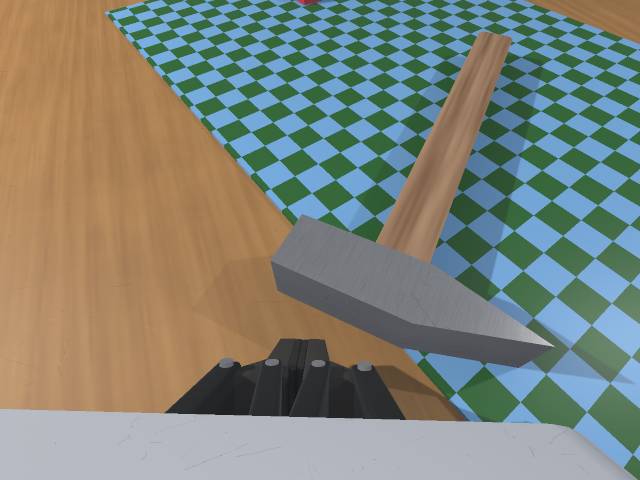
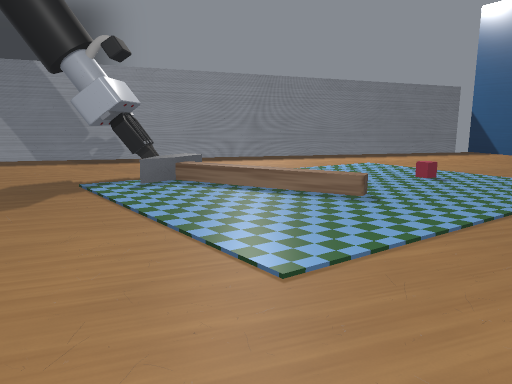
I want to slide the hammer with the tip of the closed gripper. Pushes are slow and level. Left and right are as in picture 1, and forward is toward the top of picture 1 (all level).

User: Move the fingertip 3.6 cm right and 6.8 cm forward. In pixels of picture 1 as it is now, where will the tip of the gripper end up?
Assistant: (373, 230)

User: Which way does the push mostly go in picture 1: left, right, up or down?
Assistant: up

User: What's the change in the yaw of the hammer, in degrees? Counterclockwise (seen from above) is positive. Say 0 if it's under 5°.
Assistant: -25

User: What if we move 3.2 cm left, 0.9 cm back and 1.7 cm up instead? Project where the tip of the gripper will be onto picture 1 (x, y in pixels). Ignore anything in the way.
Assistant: (212, 371)

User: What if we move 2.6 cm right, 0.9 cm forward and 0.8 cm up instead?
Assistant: (364, 331)
